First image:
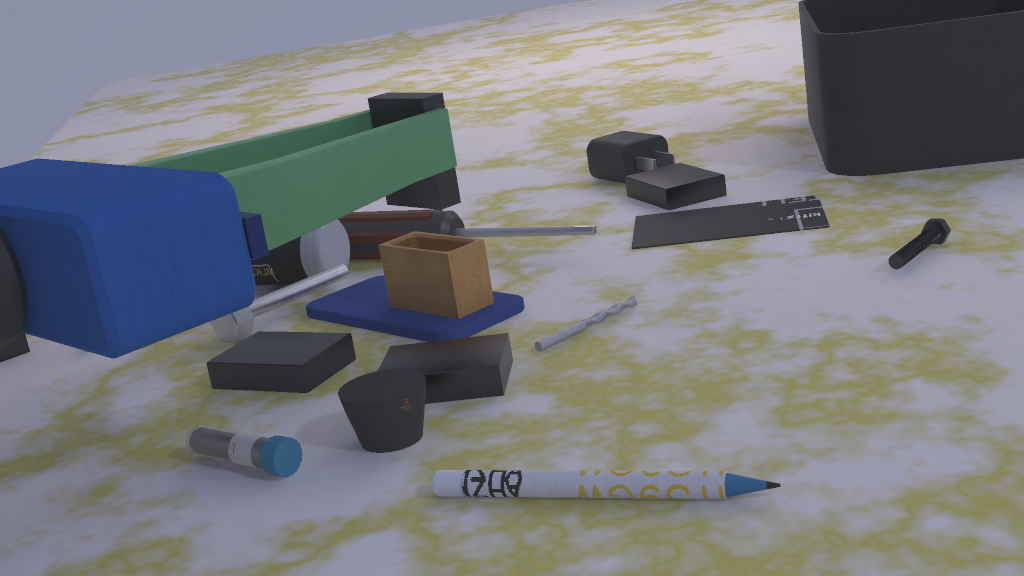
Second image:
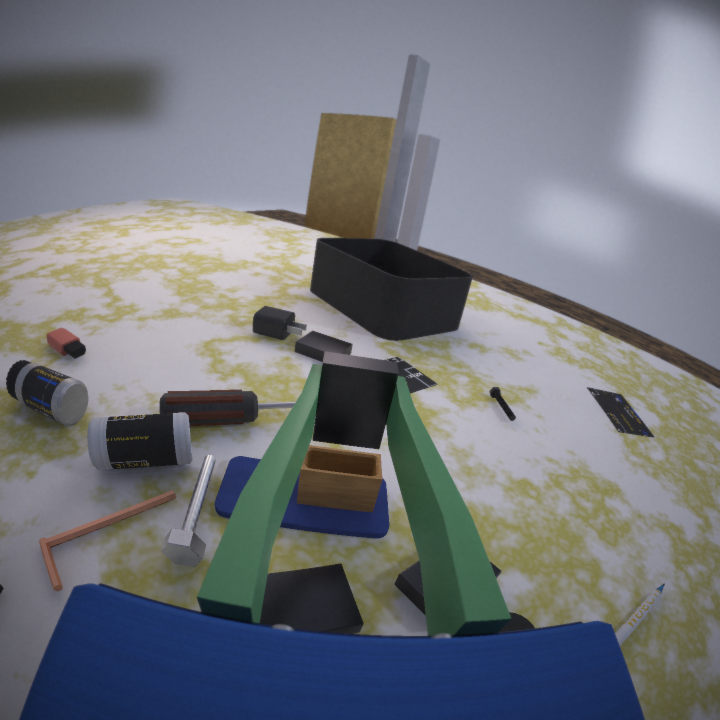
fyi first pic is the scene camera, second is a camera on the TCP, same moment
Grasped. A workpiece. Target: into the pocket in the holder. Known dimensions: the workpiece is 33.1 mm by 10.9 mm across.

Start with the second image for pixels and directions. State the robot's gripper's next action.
It's lined up and straight, so slide it straight in.
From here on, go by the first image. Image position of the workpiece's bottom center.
[423, 203]
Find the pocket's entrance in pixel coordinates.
[430, 242]
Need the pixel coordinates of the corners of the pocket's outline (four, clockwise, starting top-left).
[387, 243], [413, 233], [474, 240], [447, 251]
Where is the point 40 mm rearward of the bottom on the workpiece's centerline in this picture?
[405, 103]
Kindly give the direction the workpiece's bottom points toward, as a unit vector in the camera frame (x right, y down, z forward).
[0.15, 0.95, 0.29]
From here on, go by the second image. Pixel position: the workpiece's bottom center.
[346, 438]
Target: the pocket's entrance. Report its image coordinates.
[342, 461]
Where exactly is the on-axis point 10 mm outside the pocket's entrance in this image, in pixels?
[344, 447]
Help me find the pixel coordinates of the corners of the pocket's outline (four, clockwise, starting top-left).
[308, 448], [376, 456], [377, 475], [305, 466]
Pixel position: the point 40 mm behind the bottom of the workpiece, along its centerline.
[359, 368]
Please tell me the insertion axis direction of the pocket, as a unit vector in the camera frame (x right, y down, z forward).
[-0.16, 0.87, 0.47]
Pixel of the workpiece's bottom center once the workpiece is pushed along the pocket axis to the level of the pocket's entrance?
[341, 461]
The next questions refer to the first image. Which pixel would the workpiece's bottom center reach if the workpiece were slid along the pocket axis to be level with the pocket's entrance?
[430, 242]
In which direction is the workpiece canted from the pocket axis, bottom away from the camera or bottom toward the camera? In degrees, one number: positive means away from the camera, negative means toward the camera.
0
